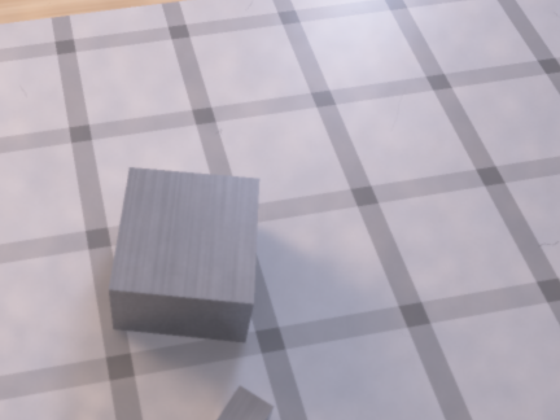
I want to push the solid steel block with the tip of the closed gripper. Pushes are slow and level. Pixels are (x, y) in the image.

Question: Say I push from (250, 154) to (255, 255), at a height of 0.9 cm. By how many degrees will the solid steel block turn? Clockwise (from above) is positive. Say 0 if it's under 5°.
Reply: 39
